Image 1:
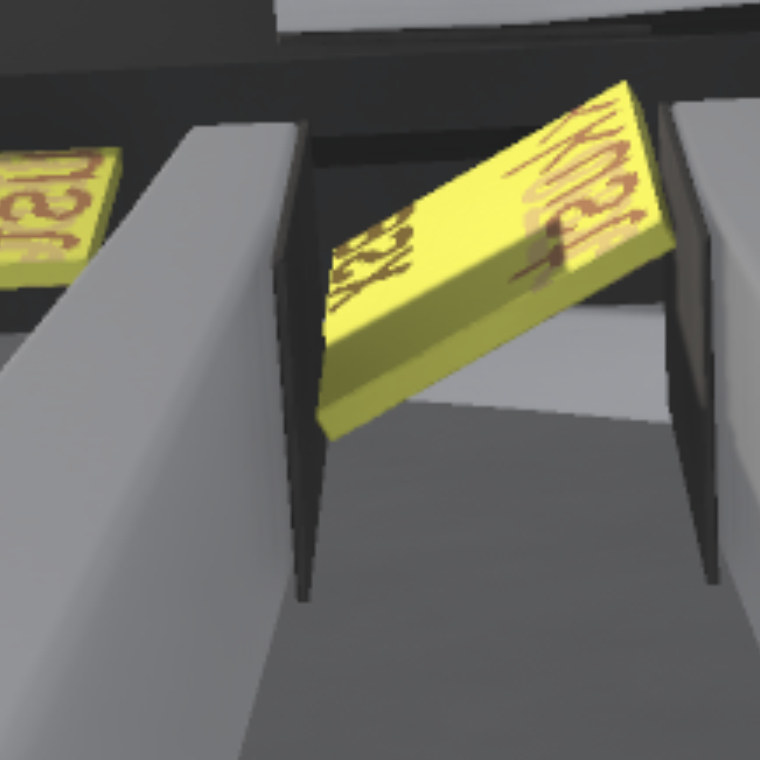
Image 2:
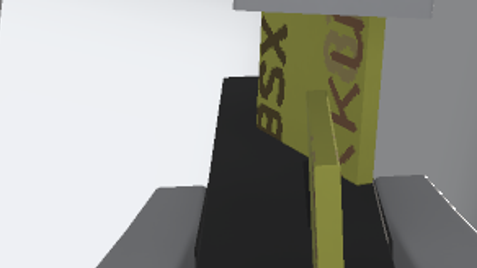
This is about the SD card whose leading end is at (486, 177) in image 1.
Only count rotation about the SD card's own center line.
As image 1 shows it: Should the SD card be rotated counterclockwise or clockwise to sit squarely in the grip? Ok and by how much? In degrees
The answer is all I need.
Clockwise, 28°

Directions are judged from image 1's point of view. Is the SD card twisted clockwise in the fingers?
No

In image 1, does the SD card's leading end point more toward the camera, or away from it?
Away
